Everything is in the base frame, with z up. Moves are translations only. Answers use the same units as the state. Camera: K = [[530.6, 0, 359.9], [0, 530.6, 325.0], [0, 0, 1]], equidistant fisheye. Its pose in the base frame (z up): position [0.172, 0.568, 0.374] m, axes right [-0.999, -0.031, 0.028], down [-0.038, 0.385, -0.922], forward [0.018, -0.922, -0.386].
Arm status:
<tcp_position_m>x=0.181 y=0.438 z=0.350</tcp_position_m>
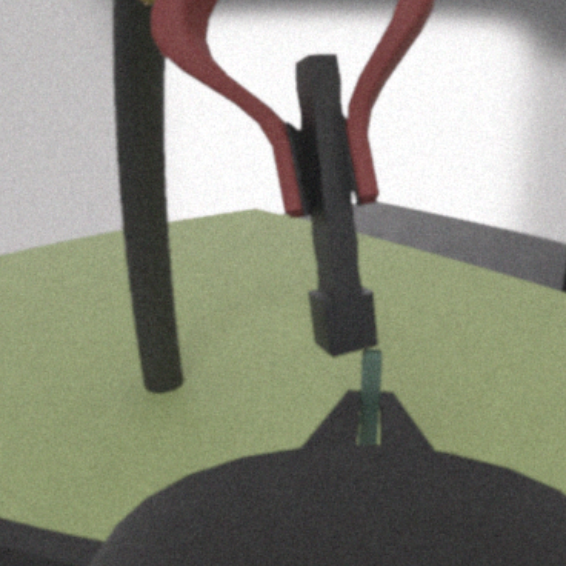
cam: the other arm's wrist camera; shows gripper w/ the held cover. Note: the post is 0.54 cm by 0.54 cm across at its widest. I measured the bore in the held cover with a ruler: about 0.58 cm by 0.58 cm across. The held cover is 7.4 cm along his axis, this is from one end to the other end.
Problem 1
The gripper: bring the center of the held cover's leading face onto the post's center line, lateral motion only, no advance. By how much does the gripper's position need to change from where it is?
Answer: x=-0.007 y=0.001 z=0.000

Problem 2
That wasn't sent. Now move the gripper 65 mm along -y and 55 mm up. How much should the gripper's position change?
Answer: x=0.000 y=-0.065 z=0.055
